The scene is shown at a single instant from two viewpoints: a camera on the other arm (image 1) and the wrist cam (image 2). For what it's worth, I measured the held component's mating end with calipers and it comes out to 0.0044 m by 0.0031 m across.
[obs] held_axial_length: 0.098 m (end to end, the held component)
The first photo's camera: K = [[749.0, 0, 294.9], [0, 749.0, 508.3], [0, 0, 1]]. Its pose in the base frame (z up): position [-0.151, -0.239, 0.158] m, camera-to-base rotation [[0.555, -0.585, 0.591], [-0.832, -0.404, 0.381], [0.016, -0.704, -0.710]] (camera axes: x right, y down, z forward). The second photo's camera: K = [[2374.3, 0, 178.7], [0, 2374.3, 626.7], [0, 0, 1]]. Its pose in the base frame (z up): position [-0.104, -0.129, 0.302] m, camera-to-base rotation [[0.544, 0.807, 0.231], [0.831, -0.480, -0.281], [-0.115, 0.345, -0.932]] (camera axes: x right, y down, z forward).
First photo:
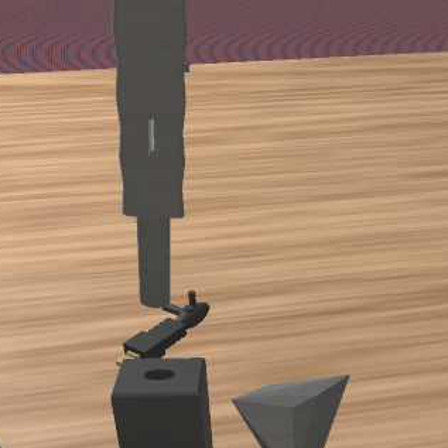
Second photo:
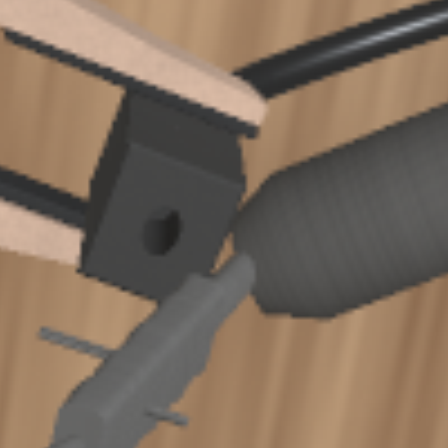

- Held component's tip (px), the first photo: (155, 301)
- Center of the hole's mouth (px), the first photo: (159, 374)
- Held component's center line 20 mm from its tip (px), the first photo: (152, 171)
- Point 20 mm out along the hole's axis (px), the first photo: (142, 237)
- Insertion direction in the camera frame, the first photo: [0.00, 0.79, 0.62]
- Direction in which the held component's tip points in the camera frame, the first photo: [-0.13, 0.61, 0.78]
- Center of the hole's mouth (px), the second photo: (161, 231)
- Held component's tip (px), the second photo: (238, 276)
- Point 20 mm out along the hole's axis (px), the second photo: (160, 286)
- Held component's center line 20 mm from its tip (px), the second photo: (176, 343)
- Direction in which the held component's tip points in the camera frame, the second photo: [0.26, -0.39, 0.88]
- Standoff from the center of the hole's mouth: 0.84 cm
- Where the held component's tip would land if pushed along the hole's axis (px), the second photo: (235, 254)
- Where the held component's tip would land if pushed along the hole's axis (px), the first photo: (161, 353)

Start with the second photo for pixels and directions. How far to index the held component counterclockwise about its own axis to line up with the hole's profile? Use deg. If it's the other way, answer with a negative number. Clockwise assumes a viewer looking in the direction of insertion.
-7

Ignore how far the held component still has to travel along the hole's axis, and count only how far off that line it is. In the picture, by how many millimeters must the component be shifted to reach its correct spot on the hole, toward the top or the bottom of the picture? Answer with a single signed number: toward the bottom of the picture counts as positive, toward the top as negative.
-2.1 mm

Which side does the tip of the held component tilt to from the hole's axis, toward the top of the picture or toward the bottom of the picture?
Up

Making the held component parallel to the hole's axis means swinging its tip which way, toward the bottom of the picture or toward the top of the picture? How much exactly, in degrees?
Down, 2°

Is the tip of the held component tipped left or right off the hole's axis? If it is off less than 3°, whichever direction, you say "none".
Right

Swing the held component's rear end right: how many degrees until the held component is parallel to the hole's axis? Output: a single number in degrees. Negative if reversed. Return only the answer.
15
